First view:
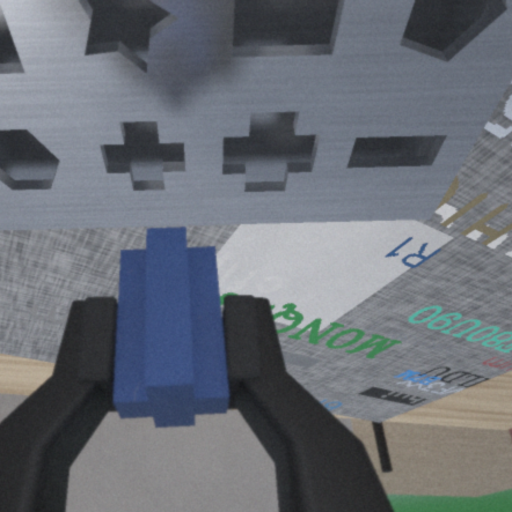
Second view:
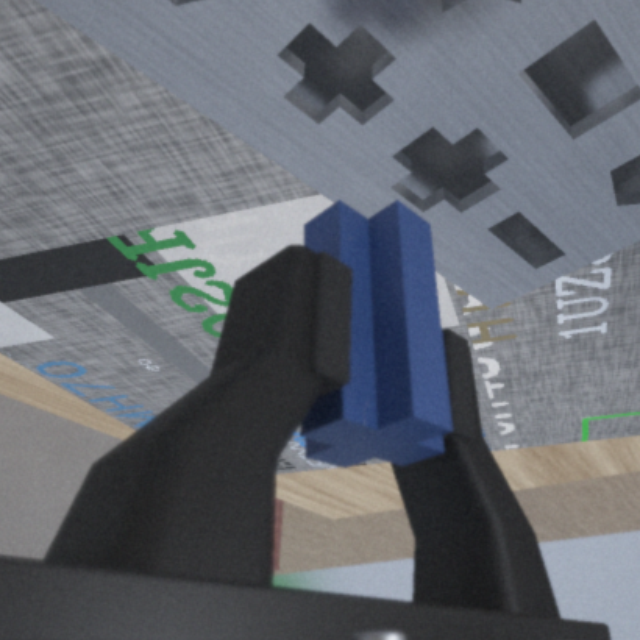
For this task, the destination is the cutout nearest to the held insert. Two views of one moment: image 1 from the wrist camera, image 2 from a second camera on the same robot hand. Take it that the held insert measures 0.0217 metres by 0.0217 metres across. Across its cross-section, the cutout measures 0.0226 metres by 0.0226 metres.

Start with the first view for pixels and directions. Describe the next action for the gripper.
Swing the held insert's back end 2° left, pivoting on its tip. Move the held insert 7.6 mm left and 1.7 mm away from the camera. Then push it straight in.
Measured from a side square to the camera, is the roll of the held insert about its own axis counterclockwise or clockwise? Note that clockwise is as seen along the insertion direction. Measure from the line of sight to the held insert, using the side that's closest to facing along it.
Counterclockwise
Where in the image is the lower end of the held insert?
(169, 260)
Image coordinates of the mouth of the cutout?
(144, 158)
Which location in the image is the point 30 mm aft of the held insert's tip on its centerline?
(171, 373)
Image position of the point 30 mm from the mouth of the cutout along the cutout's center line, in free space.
(138, 241)
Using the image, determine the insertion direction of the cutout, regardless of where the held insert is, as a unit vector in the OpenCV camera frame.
[-0.02, -0.88, 0.48]
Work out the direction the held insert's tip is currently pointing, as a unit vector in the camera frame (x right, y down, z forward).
[-0.06, -0.87, 0.50]
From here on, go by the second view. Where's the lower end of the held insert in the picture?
(367, 241)
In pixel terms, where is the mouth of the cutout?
(338, 78)
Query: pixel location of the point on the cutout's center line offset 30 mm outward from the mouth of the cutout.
(333, 192)
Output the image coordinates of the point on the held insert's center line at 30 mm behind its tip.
(374, 397)
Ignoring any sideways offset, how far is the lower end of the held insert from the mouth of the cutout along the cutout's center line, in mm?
36.6 mm
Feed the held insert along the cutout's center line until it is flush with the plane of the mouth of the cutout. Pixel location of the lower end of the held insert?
(368, 100)
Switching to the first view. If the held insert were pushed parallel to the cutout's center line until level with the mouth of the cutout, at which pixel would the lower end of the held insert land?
(171, 156)
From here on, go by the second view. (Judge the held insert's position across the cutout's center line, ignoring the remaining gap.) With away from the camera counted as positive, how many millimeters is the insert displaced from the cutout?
4.8 mm
